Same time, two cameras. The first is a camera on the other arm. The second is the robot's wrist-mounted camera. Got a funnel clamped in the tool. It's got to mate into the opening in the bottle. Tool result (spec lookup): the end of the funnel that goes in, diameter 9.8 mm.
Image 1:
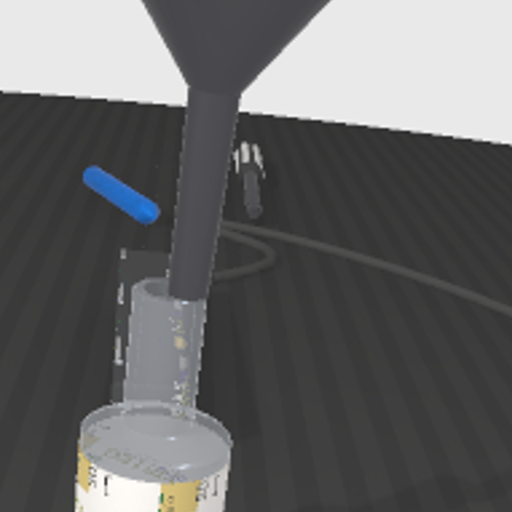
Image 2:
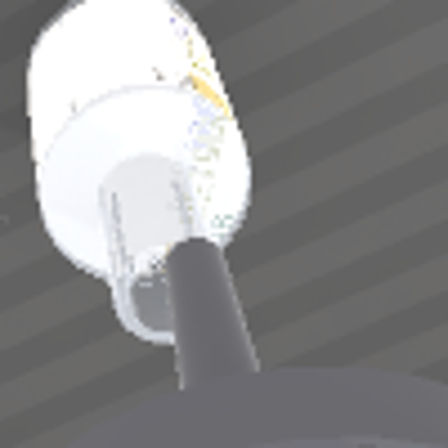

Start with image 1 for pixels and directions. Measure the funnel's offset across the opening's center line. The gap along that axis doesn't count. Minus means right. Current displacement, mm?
-3.4 mm
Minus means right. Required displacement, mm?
3.4 mm
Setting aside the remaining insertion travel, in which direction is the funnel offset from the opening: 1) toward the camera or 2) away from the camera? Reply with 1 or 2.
1
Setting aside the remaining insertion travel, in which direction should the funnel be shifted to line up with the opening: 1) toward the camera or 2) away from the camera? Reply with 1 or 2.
2
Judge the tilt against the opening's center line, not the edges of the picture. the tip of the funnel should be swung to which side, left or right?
right
